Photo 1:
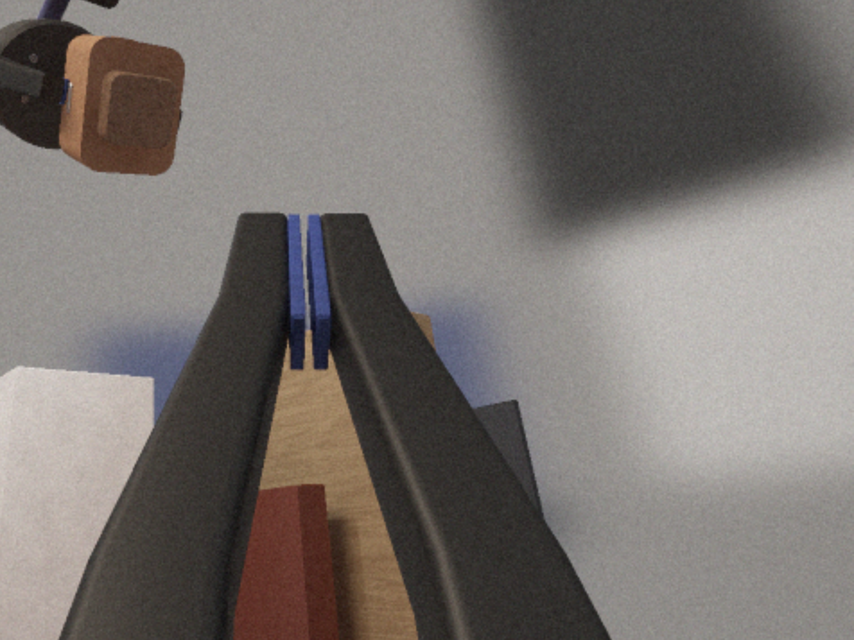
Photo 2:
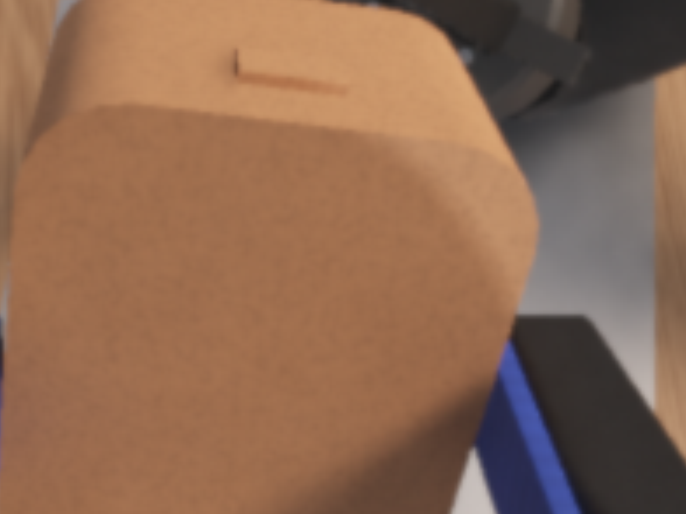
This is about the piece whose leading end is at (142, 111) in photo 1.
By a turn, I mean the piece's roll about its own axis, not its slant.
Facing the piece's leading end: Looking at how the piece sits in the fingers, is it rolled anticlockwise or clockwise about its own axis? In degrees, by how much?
7° anticlockwise
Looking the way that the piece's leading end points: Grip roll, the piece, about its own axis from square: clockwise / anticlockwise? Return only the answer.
clockwise
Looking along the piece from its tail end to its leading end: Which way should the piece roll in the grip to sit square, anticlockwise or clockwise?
anticlockwise
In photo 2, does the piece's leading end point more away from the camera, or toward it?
away
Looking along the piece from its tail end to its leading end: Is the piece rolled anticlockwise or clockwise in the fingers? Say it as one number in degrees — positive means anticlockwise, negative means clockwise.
-7
